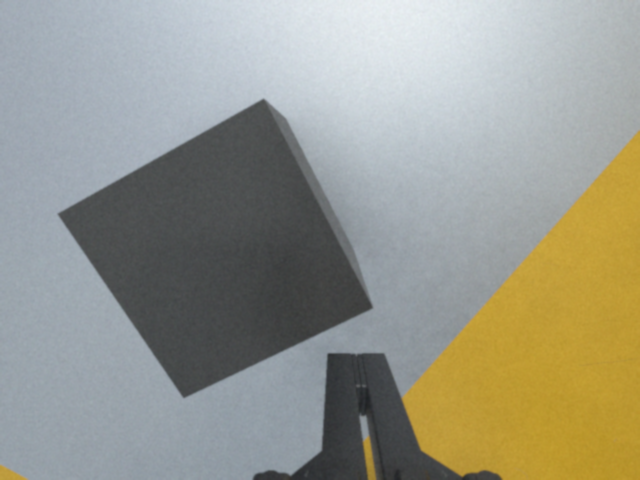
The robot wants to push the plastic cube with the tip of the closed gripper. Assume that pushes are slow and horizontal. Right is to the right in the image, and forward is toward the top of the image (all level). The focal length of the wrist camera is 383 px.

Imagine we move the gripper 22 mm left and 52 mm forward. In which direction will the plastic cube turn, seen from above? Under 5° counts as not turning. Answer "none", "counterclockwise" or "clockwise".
counterclockwise

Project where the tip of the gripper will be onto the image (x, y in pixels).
[285, 211]

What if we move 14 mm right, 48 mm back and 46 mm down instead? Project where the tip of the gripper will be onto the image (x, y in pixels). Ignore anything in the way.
[374, 404]

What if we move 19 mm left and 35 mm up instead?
[287, 448]
